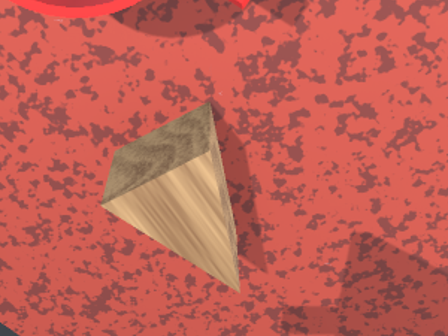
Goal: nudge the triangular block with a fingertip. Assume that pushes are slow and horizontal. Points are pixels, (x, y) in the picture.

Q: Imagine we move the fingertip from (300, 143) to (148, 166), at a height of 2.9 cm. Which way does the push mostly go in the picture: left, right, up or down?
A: left

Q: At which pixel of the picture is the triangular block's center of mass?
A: (186, 189)

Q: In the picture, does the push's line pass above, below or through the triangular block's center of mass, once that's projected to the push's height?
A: Above it

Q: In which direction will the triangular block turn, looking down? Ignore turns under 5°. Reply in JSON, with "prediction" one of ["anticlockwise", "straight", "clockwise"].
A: {"prediction": "anticlockwise"}
